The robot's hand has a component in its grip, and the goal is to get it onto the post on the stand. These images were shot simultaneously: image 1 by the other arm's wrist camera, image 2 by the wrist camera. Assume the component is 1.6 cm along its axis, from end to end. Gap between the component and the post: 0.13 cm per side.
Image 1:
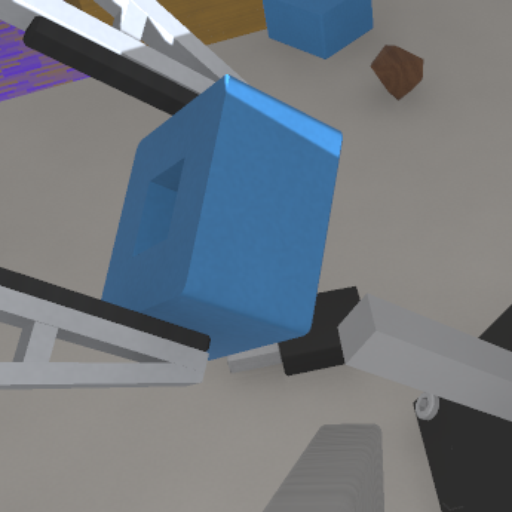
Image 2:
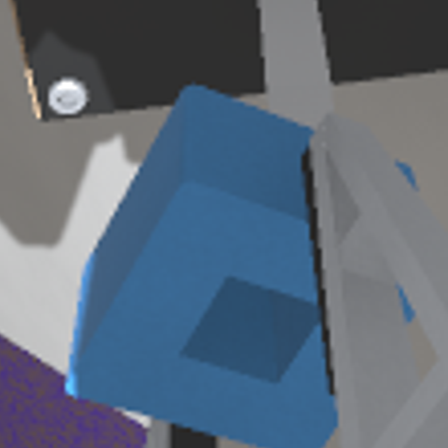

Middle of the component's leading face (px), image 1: (272, 252)
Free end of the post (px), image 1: (356, 328)
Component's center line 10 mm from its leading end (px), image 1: (202, 225)
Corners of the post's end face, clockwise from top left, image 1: (366, 292), (376, 330), (345, 364), (337, 326)
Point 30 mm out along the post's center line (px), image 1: (164, 256)
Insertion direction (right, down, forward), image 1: [0.76, 0.29, 0.59]
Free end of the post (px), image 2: (301, 111)
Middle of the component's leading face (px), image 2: (248, 220)
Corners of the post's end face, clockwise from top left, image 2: (266, 88), (330, 80), (335, 132), (272, 140)
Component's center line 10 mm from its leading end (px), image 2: (251, 287)
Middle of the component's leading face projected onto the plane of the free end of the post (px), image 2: (243, 117)
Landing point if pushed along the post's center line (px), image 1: (384, 297)

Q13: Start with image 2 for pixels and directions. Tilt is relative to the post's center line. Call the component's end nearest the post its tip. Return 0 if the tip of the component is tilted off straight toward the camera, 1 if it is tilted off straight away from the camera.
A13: 1

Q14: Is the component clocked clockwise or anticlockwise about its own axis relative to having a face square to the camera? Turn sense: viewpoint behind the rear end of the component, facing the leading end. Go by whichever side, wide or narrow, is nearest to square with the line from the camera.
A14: Clockwise

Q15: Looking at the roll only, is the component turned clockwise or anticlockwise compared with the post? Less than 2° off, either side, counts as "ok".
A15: Clockwise

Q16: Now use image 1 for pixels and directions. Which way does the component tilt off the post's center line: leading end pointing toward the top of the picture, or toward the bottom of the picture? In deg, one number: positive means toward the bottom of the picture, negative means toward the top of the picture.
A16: -1.3

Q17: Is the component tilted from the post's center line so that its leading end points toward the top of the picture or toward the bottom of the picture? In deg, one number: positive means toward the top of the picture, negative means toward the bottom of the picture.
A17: 1.3

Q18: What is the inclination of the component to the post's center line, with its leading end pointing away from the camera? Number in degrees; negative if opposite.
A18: 1.7

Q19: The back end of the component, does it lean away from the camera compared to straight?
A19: No
